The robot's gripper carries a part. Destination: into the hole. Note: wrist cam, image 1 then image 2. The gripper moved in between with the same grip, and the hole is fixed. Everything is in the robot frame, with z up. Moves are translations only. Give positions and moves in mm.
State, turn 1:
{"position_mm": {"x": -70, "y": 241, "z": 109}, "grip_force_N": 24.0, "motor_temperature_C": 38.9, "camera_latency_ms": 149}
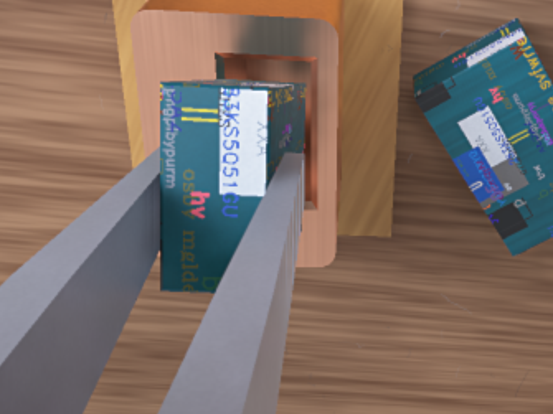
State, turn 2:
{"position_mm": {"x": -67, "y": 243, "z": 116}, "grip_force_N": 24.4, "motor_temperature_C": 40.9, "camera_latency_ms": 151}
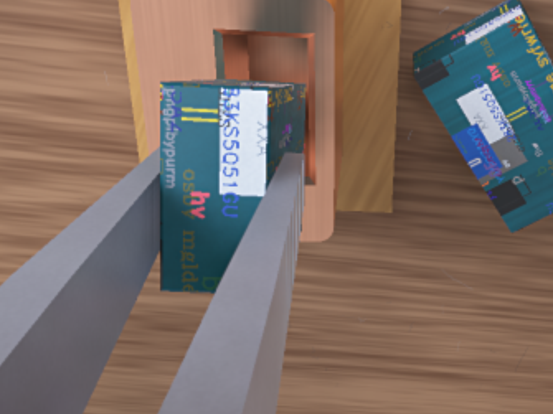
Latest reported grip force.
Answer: 24.4 N
